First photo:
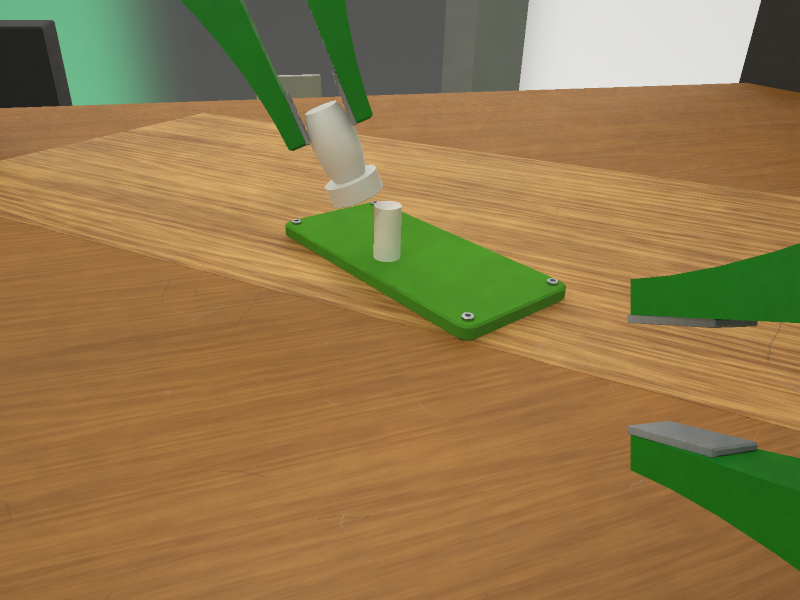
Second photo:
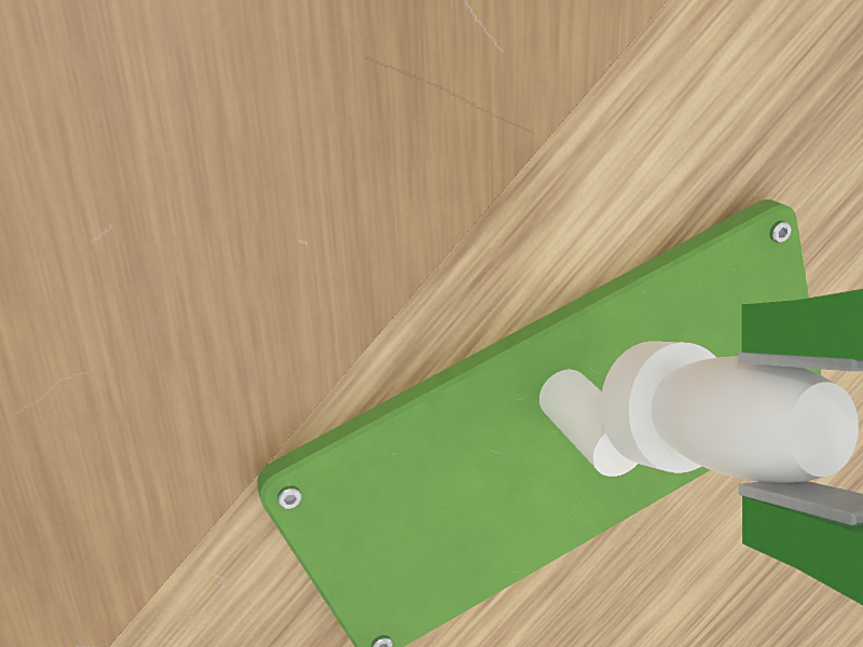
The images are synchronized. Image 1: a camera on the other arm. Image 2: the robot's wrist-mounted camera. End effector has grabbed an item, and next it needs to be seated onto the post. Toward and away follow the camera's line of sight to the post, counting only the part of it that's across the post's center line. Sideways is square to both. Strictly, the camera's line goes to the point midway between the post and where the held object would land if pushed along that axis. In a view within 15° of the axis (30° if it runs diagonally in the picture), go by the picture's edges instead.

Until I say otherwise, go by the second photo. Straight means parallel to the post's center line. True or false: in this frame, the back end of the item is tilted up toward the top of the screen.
True
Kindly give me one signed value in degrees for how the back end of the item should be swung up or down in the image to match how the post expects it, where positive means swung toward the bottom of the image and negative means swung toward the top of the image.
+19°
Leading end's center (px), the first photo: (358, 195)
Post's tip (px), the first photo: (387, 205)
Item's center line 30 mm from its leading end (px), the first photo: (328, 125)
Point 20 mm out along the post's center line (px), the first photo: (388, 157)
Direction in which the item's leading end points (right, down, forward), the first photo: [0.35, 0.82, 0.45]
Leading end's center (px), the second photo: (651, 402)
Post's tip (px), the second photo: (620, 450)
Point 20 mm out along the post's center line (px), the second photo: (682, 512)
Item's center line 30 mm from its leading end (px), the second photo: (782, 423)
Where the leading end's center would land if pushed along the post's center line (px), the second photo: (638, 392)
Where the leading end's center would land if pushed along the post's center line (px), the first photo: (358, 205)
